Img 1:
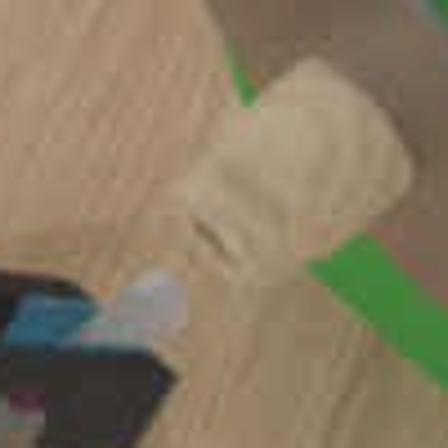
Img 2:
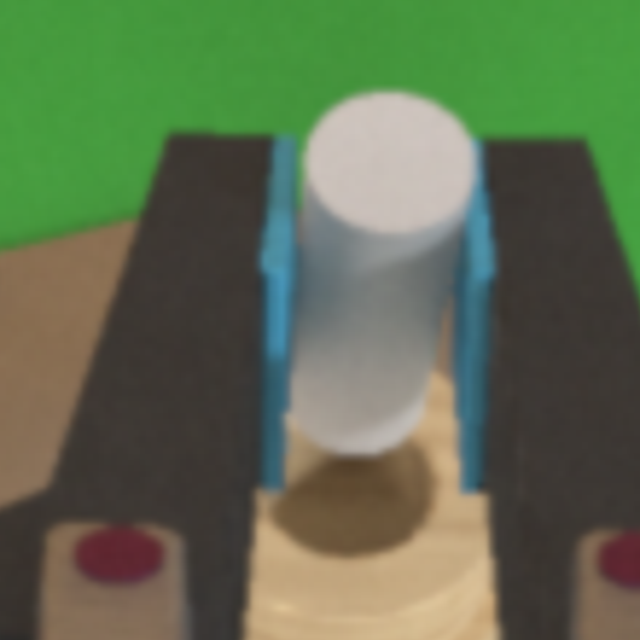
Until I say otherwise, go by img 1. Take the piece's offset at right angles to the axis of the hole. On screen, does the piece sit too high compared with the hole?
No
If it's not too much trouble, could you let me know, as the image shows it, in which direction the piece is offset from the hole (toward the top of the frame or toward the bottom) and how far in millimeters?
Toward the bottom of the frame, 1.3 mm
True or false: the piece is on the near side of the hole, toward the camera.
False
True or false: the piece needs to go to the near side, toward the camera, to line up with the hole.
True
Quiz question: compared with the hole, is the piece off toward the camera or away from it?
Away from it
